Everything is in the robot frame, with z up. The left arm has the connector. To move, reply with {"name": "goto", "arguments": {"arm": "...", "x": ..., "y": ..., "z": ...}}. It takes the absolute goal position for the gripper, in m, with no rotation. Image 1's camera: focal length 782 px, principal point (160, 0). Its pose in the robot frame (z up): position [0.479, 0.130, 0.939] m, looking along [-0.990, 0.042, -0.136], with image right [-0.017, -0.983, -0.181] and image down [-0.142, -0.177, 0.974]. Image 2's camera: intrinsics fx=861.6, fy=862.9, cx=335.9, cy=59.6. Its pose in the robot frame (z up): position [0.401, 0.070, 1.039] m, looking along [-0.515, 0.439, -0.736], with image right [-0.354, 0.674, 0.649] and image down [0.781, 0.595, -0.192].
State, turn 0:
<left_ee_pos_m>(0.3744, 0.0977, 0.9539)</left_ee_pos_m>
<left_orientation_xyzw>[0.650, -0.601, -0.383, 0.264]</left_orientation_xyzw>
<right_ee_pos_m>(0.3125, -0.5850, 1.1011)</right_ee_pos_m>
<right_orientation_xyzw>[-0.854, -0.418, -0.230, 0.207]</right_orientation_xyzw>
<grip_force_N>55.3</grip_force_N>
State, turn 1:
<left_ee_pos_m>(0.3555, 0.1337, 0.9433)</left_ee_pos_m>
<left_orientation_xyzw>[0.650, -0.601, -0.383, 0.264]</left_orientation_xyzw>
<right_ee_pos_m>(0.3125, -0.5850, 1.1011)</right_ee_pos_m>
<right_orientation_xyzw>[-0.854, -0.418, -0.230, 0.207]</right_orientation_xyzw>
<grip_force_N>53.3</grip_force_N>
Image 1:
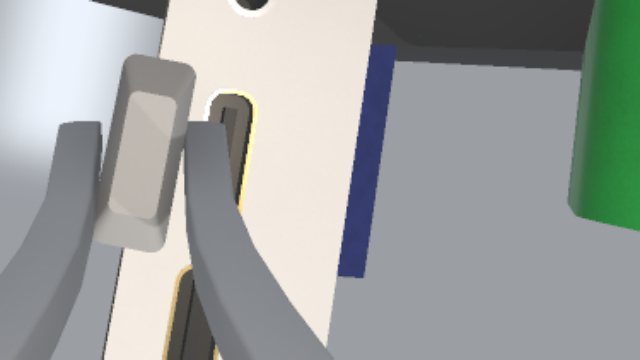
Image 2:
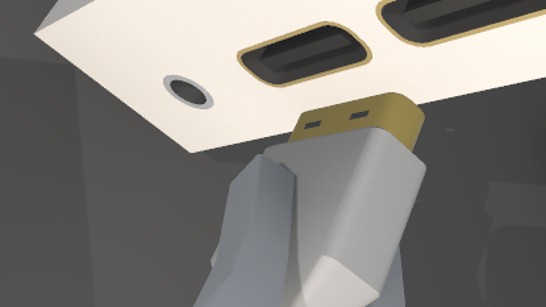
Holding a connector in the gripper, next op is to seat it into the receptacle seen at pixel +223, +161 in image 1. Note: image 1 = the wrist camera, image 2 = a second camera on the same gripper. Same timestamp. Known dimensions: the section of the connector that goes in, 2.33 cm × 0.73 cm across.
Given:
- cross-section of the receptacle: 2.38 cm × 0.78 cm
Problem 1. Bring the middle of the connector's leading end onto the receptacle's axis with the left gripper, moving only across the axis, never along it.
{"name": "goto", "arguments": {"arm": "left", "x": 0.3553, "y": 0.1200, "z": 0.9440}}

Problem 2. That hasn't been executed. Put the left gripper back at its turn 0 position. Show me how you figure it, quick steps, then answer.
Now at (0.3555, 0.1337, 0.9433)
Move by (0.0189, -0.0360, 0.0106)
x: 0.3555 + 0.0189 = 0.3744
y: 0.1337 - 0.0360 = 0.0977
z: 0.9433 + 0.0106 = 0.9539
Final answer: {"name": "goto", "arguments": {"arm": "left", "x": 0.3744, "y": 0.0977, "z": 0.9539}}

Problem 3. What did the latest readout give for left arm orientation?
[0.650, -0.601, -0.383, 0.264]
